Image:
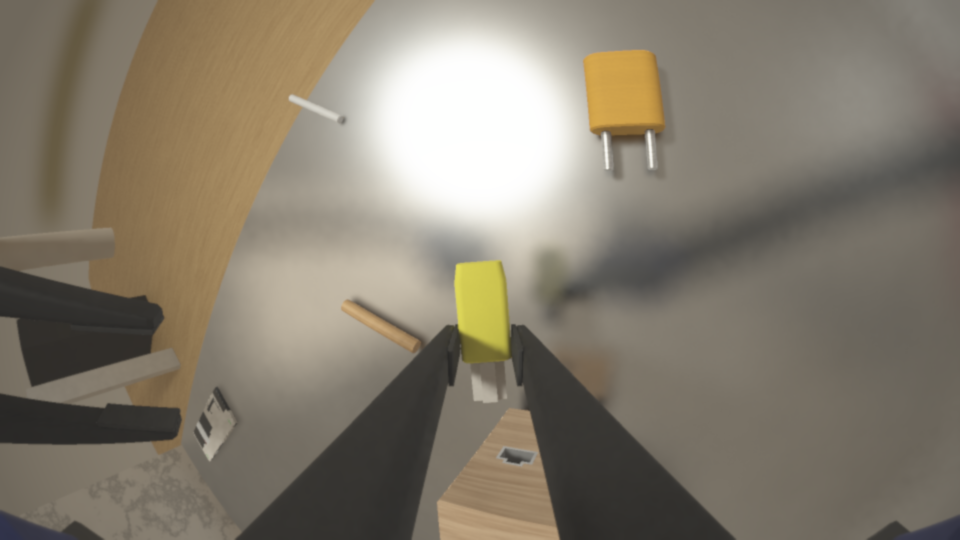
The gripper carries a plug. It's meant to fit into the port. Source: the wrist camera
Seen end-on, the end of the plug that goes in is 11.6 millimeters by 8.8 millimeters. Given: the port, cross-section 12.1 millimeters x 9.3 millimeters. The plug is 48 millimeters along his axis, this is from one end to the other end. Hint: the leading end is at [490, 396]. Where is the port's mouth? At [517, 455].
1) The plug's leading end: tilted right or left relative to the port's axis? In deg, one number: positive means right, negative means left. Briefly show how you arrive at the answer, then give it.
Leading end at [490, 396]
30 mm back along its center line: [483, 315]
If it were straight, that would be at [490, 315]
The difference has a component of 7.4 px left
At about 2.96 px/mm, that's 7.4 / 2.96 = 2.5 mm
Its tail end leans asin(2.5 / 30) = 5° that way, so its leading end points right
=> 5

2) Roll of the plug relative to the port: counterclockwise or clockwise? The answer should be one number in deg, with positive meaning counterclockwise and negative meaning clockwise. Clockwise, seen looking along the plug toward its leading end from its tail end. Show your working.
Across its leading end, its midline runs from [474, 397] to [506, 395]
Matched to the port, that would run from [475, 395] to [505, 397]
So it's rolled about 21° counterclockwise
=> 21

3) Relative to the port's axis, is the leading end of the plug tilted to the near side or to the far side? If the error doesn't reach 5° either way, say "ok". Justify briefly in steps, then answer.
Leading end at [490, 396]
30 mm back along its center line: [483, 315]
If it were straight, that would be at [490, 315]
The difference has a component of 0.6 px to the far side
At about 0.69 px/mm, that's 0.6 / 0.69 = 0.9 mm
Its tail end leans asin(0.9 / 30) = 2° that way, so its leading end points to the near side
=> ok

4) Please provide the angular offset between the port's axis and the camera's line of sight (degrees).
56

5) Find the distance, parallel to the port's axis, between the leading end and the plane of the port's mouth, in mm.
26.5 mm

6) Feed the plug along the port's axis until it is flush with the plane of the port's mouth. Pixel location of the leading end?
[490, 457]
